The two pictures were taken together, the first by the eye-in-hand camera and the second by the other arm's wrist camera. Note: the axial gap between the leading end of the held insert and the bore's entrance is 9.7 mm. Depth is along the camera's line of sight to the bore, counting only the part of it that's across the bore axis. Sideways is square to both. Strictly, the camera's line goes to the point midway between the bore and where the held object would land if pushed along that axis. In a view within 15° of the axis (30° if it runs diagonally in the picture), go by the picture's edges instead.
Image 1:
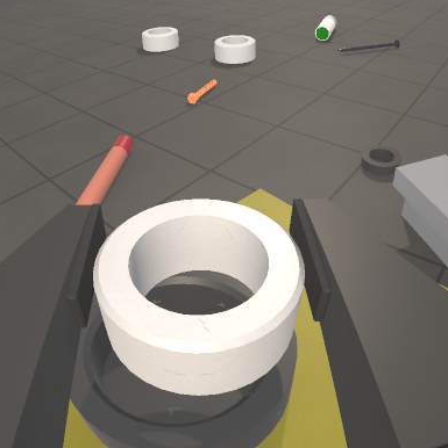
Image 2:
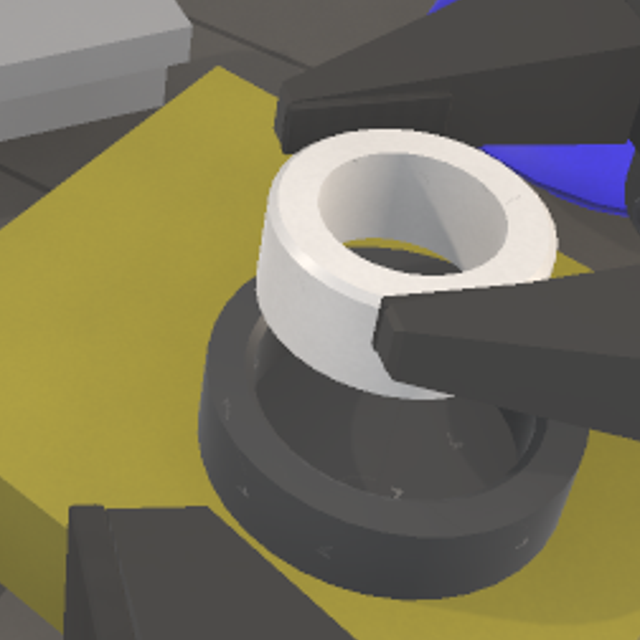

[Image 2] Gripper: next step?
Tilt the held insert's top 3.1° closer to the camera, pivoting on its bottom. Shift the held insert 2.6 mm right and 4.8 mm closer to the camera. Then push it straight in.

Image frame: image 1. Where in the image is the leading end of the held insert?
x=200, y=313

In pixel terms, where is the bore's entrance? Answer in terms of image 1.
x=175, y=343

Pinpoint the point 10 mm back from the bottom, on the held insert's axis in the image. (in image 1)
x=199, y=279

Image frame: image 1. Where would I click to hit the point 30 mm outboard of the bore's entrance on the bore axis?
x=155, y=236

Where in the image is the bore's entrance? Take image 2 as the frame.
x=394, y=380

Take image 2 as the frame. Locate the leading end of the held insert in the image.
x=392, y=298

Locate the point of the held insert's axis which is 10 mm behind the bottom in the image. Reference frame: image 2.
x=405, y=240

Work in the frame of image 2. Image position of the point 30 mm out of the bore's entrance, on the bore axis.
x=435, y=216

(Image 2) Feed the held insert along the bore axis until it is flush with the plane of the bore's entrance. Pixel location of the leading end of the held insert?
x=380, y=347

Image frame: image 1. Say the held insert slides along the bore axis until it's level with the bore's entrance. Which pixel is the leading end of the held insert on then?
x=203, y=342

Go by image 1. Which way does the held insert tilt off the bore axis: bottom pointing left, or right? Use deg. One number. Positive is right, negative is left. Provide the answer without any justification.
-2.7

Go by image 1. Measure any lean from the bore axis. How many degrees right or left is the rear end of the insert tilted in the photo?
2.7° right.
